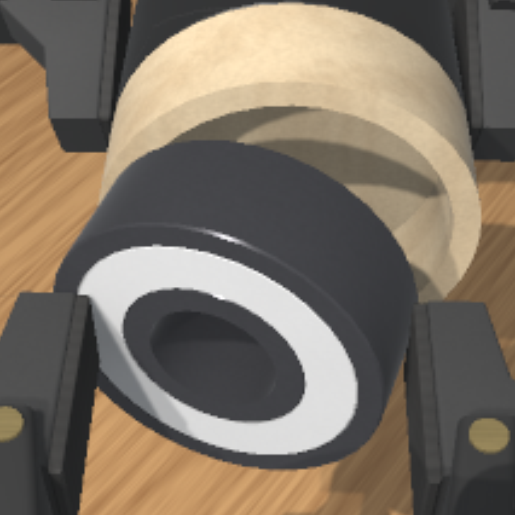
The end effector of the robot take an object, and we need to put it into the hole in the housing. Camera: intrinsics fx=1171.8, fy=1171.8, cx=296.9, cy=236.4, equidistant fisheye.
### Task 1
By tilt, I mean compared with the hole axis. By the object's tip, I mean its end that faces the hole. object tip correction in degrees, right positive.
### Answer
-18

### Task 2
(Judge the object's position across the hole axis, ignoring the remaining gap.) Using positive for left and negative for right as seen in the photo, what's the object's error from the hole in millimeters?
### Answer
+4 mm

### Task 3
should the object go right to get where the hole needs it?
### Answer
yes

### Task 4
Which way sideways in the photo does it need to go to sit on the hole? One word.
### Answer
right
